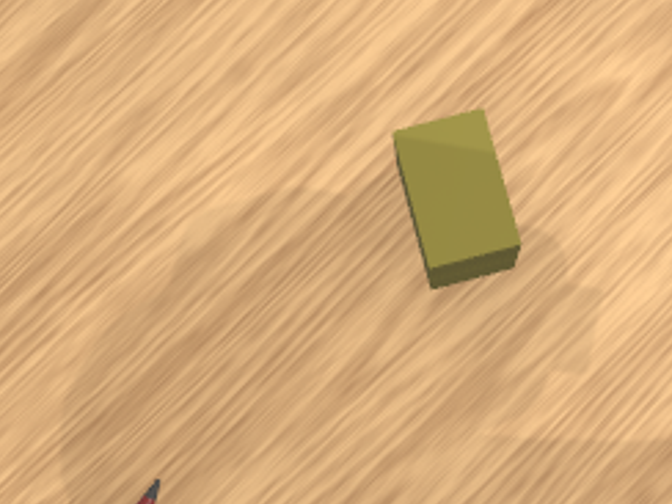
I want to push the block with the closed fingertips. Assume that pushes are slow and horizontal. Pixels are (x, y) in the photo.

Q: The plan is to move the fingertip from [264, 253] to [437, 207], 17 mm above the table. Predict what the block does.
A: It slides along with almost no turn.
